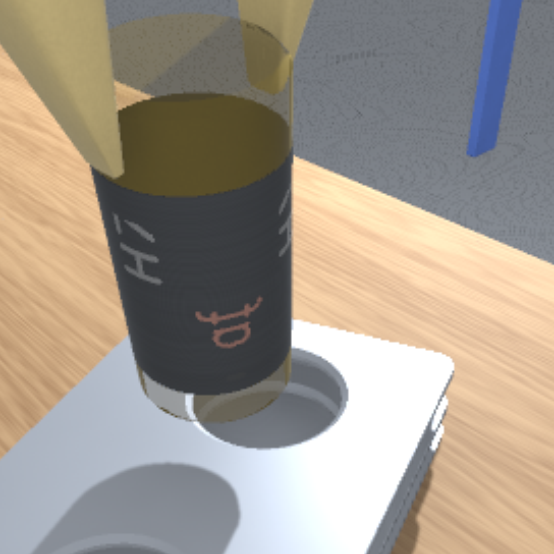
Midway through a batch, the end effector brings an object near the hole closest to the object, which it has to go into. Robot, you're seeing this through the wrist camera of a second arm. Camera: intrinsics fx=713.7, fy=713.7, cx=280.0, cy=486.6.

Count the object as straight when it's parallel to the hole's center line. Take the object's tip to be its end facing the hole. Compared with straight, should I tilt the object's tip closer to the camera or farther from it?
Closer to the camera.
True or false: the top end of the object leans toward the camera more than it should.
True
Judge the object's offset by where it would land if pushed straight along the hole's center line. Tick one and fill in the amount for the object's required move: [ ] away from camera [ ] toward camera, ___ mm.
Away from camera, 12 mm
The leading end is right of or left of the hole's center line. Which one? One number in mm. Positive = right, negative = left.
-14
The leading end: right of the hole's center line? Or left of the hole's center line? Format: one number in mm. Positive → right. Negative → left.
-14
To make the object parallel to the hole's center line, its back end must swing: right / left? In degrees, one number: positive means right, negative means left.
-0.7
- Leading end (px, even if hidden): (215, 371)
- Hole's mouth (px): (266, 393)
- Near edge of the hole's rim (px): (272, 444)
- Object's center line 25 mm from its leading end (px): (208, 300)
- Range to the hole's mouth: 22.6 cm
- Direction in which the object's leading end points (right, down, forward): [0.01, 0.60, 0.80]
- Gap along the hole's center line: 19 mm
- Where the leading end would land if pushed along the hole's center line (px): (222, 422)
